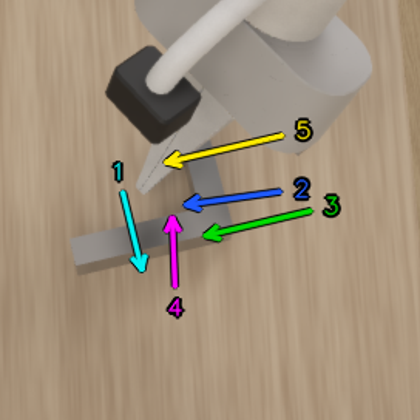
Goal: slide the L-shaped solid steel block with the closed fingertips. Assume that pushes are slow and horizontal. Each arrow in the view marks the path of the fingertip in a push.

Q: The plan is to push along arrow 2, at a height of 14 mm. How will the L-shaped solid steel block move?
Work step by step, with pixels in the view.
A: The push goes from [279, 191] to [186, 204].
In the view, it goes mostly left.
The center of mass is at [170, 207].
The push's line passes through the center of mass.
Pushing left, through the center of mass, slides it with almost no turn.
Answer: It slides along with almost no turn.
